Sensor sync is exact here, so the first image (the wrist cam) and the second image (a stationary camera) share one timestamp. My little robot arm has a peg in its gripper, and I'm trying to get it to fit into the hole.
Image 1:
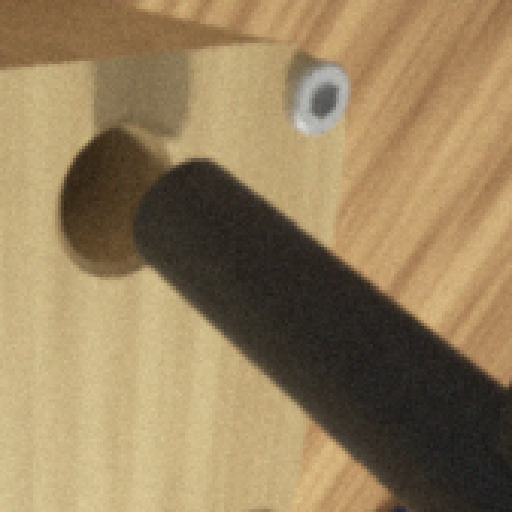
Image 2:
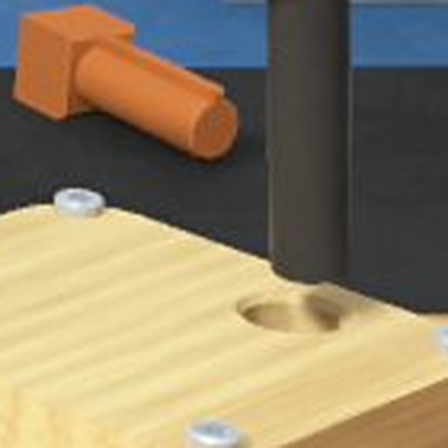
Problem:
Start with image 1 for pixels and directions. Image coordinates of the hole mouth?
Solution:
[124, 199]

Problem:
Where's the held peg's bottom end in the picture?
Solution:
[183, 215]

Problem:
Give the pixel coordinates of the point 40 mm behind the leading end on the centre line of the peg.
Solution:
[474, 465]

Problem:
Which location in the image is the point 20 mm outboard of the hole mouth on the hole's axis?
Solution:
[244, 256]

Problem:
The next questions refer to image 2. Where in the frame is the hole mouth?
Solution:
[293, 312]

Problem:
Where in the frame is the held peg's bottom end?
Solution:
[311, 263]

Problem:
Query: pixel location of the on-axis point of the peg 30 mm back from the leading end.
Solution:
[308, 62]

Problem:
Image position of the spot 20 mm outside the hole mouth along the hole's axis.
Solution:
[309, 171]

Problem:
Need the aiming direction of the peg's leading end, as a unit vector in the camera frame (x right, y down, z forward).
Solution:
[0.06, 0.86, 0.51]

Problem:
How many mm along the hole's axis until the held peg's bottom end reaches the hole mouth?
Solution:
7.5 mm

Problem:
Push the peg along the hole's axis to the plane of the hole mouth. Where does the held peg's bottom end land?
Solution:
[305, 316]

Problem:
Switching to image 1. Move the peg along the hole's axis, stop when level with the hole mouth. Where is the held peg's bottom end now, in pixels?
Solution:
[141, 195]

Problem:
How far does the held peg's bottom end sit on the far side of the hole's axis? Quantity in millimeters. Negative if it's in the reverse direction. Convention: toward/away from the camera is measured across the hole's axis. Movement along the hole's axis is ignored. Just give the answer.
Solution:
1.7

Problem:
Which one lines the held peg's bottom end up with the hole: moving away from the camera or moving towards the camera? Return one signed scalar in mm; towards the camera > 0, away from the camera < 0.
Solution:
1.7

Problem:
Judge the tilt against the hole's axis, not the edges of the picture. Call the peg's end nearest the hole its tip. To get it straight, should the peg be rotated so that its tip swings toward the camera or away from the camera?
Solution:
Away from the camera

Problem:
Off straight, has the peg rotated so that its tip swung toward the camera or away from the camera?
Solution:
Toward the camera

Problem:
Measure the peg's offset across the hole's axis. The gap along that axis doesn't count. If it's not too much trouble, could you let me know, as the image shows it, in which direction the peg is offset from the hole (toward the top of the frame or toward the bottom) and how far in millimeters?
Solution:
Toward the top of the frame, 1.0 mm

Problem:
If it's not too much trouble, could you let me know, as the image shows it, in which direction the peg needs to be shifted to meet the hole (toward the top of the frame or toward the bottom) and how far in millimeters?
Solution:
Toward the bottom of the frame, 1.0 mm

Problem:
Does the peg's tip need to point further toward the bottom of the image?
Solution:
Yes

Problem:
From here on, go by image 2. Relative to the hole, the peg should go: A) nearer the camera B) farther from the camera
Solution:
B

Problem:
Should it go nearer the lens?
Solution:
No
